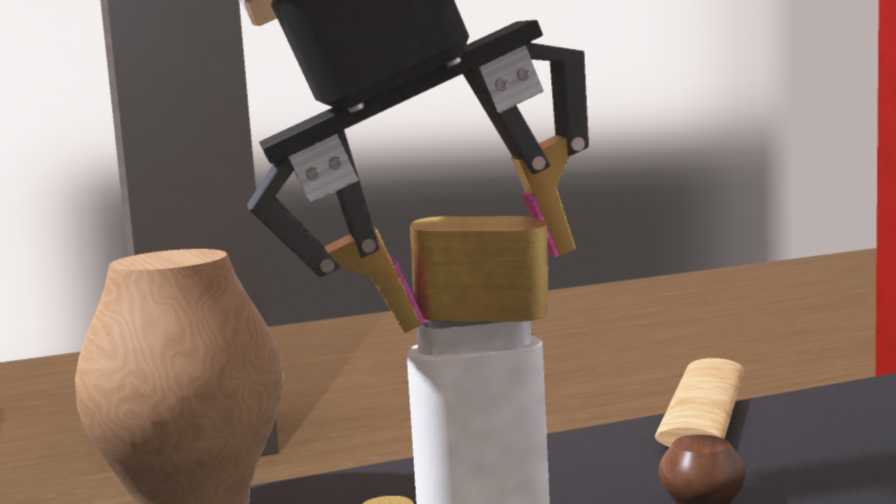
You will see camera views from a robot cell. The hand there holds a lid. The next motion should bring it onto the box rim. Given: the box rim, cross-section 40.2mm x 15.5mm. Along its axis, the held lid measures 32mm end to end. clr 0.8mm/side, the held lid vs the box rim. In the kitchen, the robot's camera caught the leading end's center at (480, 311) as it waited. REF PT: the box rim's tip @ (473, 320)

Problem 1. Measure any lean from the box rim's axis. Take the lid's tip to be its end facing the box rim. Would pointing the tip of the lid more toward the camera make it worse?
No
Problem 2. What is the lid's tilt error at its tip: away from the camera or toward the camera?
The tip is off by 5° away from the camera.
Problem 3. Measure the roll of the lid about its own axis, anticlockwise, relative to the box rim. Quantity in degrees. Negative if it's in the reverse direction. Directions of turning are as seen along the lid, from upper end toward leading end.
-21
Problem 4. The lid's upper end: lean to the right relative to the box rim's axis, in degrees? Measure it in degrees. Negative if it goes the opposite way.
1
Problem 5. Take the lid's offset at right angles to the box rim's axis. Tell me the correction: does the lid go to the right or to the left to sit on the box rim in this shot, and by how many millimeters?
To the left, 2.8 millimeters
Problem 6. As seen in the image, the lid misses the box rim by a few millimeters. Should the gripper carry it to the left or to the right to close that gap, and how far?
To the left, 2.8 mm
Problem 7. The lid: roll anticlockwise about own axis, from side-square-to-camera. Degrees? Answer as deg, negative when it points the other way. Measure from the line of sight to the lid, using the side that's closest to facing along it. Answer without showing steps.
-7
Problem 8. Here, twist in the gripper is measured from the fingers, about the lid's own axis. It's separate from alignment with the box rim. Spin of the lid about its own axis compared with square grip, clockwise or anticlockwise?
Clockwise
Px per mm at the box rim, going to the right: 2.9
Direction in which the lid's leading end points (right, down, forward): [0.04, 0.97, 0.25]
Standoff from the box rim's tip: 2.8 mm
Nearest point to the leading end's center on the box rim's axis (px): (472, 312)
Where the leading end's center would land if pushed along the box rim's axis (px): (481, 319)
